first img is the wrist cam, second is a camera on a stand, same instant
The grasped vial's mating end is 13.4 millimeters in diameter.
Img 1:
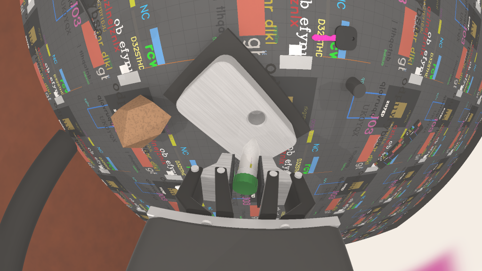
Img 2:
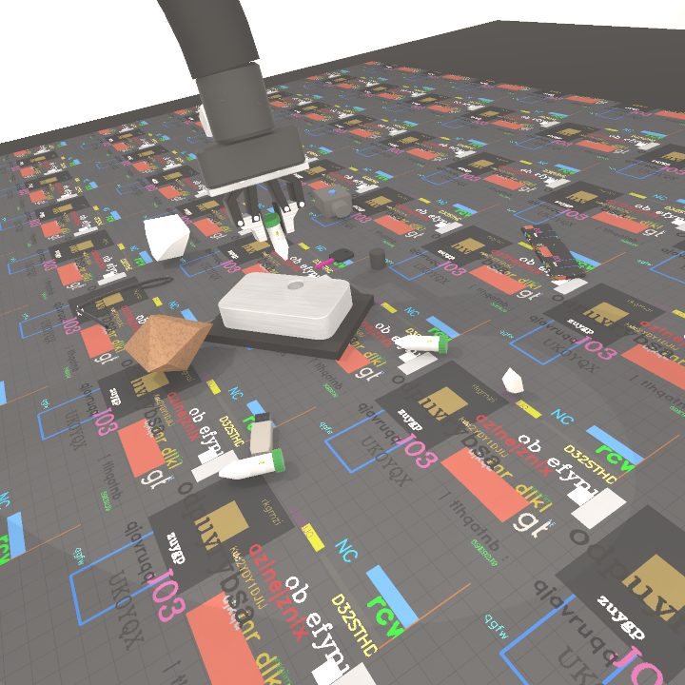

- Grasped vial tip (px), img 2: (286, 259)
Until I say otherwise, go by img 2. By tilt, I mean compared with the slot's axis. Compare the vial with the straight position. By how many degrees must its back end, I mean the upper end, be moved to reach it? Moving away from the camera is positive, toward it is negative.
+3°
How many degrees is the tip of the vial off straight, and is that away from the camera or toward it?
3°, away from the camera
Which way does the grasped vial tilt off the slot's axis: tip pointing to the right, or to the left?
Right
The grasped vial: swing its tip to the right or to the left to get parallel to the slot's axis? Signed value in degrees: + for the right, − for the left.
-8
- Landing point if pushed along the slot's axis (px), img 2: (291, 285)
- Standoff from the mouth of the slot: 29.9 mm
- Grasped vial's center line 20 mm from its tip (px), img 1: (250, 157)
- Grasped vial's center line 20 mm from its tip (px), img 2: (279, 241)
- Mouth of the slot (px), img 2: (295, 284)
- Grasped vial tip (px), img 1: (253, 139)
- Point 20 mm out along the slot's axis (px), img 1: (257, 132)
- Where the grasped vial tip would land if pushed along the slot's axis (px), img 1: (252, 118)
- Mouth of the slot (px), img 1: (256, 119)
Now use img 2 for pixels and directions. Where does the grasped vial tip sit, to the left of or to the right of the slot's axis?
Left
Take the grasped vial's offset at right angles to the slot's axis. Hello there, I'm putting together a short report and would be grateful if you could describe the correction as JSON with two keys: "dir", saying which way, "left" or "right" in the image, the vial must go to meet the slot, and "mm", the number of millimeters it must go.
{"dir": "right", "mm": 3.7}
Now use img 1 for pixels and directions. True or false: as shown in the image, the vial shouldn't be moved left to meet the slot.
True
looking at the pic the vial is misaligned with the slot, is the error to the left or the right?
to the left
